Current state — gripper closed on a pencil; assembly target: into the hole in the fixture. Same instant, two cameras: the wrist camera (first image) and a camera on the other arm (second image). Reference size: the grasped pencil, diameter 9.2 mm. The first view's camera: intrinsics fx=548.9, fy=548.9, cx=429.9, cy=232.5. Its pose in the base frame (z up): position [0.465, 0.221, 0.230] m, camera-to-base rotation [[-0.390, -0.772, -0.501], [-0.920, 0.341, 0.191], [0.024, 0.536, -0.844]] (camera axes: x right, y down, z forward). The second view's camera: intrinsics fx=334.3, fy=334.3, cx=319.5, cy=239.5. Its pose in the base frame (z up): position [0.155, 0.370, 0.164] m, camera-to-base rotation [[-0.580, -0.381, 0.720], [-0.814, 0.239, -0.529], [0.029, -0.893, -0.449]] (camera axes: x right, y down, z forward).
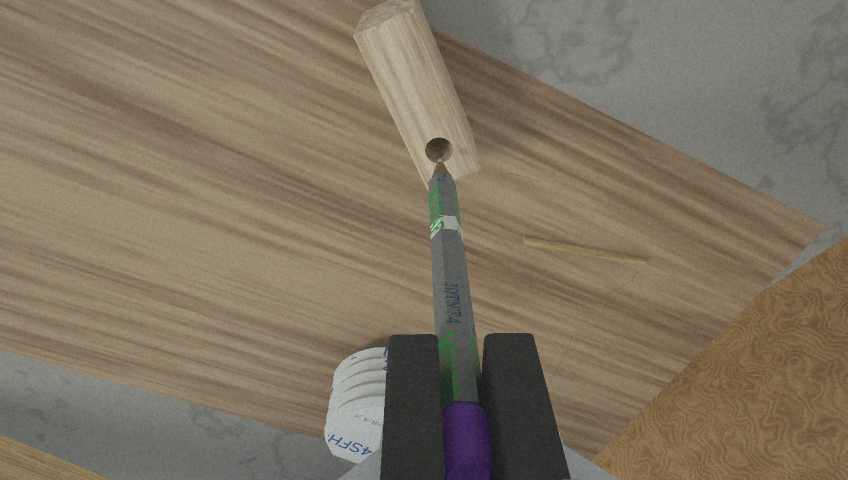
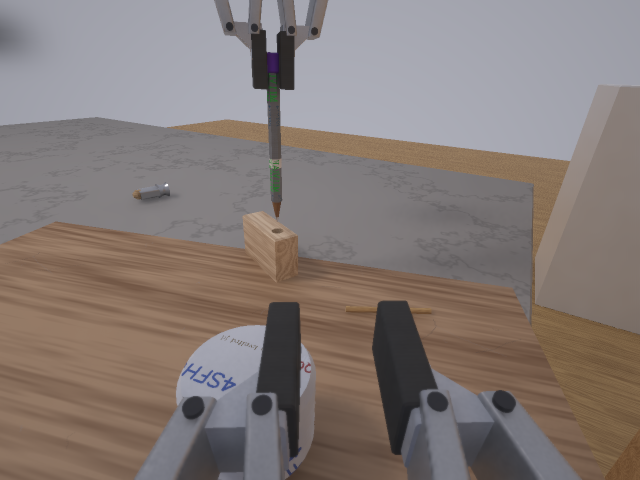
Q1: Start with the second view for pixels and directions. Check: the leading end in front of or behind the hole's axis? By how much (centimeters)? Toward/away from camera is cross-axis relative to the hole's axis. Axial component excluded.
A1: 0.0 cm
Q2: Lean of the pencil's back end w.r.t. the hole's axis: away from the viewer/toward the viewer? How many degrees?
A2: 0°
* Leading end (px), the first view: [439, 159]
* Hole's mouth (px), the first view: [438, 150]
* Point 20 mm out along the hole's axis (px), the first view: [441, 174]
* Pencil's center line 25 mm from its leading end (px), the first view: [442, 192]
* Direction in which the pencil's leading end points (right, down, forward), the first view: [-0.02, -0.54, 0.84]
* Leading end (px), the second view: [277, 221]
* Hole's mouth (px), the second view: [277, 230]
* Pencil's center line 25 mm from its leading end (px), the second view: [276, 193]
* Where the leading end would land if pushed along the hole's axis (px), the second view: [277, 230]
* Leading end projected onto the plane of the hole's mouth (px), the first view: [438, 149]
